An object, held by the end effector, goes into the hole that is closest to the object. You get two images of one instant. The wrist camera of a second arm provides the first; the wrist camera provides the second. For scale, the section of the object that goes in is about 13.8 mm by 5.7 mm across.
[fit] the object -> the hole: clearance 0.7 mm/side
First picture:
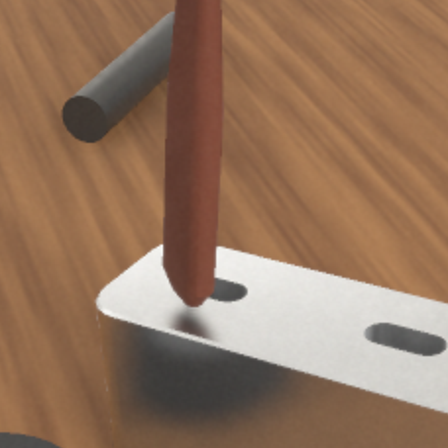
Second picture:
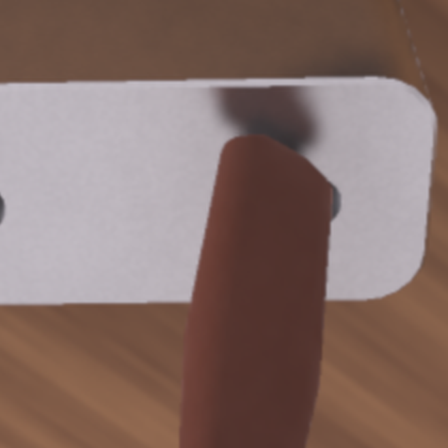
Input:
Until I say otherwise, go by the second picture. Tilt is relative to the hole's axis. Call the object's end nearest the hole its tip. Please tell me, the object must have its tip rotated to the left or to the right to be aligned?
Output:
To the left.
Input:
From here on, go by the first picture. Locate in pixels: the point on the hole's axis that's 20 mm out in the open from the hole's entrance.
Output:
[203, 190]
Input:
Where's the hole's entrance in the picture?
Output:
[210, 287]
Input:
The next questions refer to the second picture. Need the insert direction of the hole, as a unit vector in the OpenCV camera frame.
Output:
[0.02, -0.53, 0.85]
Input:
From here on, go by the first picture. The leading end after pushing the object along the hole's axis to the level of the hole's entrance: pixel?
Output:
[188, 306]
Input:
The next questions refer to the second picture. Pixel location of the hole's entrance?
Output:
[277, 203]
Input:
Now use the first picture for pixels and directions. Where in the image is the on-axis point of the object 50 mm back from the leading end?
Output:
[197, 36]
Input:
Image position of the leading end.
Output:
[187, 294]
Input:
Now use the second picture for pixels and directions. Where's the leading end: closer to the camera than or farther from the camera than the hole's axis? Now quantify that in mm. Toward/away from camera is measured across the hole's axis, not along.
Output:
closer, 8 mm
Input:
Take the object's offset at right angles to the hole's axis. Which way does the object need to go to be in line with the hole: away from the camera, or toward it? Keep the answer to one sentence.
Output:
It needs to go away from the camera.
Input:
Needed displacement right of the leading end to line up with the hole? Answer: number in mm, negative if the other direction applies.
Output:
-1
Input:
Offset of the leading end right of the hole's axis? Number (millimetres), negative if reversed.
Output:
1
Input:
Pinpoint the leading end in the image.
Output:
[278, 157]
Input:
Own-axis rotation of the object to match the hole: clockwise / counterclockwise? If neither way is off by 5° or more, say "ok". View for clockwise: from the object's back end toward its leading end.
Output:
counterclockwise
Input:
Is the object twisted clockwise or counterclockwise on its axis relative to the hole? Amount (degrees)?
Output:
clockwise, 30°
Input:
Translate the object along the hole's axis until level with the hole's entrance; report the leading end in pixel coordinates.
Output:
[277, 147]
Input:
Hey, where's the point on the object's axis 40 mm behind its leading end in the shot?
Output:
[250, 371]
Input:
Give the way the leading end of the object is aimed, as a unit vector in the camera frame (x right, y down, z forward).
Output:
[0.14, -0.52, 0.84]
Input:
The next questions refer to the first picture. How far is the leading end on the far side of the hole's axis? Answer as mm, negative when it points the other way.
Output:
-6
